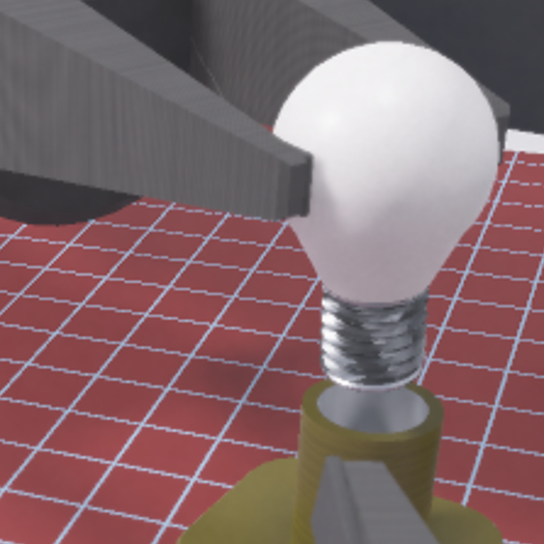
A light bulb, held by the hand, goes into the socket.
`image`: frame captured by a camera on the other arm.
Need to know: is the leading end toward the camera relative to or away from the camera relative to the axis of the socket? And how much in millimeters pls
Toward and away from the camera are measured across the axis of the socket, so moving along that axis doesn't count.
4 mm toward
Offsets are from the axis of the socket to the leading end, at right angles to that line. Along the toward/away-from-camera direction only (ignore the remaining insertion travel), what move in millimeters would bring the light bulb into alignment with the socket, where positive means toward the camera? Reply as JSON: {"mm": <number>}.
{"mm": -4}
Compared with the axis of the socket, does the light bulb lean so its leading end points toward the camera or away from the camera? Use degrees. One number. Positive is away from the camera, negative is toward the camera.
+5
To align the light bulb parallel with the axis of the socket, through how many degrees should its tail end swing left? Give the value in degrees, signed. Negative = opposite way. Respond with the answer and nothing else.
-3
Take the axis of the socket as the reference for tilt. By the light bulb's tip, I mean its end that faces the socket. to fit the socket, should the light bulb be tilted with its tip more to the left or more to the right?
left
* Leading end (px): (371, 366)
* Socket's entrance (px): (372, 406)
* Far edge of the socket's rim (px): (375, 380)
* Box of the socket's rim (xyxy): [317, 380, 428, 433]
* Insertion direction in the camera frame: [0.04, 0.85, 0.52]
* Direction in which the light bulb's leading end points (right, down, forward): [0.11, 0.81, 0.58]
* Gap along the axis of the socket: 10 mm
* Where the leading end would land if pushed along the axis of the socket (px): (365, 417)
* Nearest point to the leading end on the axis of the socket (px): (377, 355)
